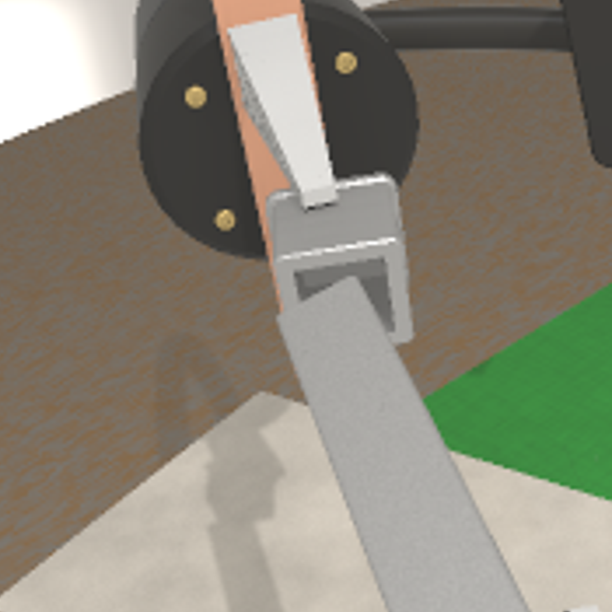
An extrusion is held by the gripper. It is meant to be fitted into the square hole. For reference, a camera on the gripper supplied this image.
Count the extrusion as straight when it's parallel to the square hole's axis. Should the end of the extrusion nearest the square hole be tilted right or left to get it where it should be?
right
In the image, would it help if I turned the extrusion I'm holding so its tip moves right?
Yes
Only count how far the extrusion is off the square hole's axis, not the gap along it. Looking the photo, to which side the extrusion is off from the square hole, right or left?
Left
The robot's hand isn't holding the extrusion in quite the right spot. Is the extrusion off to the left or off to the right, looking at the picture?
It's off to the left.
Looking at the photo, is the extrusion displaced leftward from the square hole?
Yes
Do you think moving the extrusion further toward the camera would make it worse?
Yes
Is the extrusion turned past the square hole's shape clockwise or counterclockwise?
counterclockwise
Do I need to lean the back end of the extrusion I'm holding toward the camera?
Yes.
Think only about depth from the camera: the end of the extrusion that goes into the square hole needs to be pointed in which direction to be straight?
Away from the camera
